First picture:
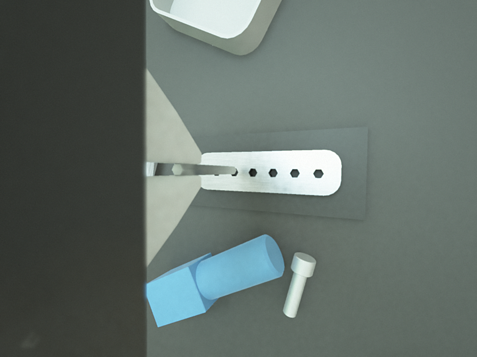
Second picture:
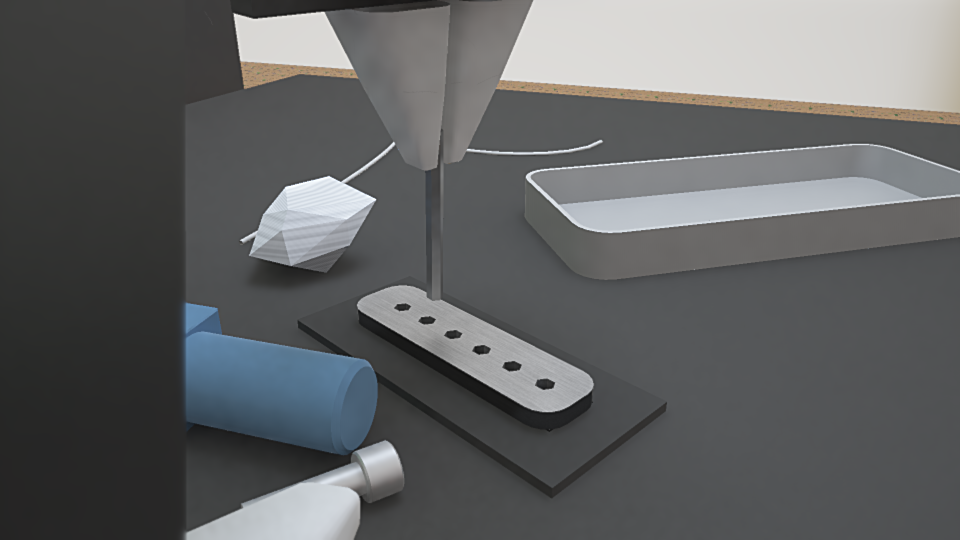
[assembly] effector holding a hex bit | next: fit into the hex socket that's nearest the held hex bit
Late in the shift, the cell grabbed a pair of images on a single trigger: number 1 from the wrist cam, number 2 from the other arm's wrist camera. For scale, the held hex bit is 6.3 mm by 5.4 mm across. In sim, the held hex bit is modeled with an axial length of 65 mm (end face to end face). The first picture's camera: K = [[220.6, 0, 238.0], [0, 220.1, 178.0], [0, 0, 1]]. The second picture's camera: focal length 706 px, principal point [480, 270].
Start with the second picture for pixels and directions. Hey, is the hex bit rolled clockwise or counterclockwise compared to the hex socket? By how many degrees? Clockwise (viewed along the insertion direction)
Hard to tell from this view: somewhere between 25° clockwise and 3° counterclockwise. I'd look again from closer, or from another side.
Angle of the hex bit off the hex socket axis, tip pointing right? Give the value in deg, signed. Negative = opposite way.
-1
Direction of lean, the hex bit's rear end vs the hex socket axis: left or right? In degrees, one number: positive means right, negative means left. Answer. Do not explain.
1
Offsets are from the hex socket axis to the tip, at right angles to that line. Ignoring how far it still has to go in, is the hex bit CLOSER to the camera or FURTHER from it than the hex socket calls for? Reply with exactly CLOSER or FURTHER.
CLOSER
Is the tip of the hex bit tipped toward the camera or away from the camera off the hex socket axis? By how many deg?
away, 3°
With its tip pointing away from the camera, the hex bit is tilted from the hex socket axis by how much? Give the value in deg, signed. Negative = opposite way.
3
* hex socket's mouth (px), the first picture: [234, 172]
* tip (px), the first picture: [232, 170]
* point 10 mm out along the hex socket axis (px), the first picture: [228, 172]
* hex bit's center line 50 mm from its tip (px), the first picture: [195, 169]
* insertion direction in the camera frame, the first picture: [0.39, -0.01, 0.92]
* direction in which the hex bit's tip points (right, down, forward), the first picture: [0.34, -0.03, 0.94]
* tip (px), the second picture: [435, 297]
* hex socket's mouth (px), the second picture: [427, 320]
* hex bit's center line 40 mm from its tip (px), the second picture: [434, 199]
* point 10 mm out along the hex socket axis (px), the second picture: [426, 297]
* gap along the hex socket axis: 10.8 mm
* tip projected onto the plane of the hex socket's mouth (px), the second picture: [435, 322]
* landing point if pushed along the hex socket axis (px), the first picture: [238, 170]
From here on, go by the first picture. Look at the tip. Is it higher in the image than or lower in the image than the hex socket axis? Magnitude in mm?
higher, 1.4 mm
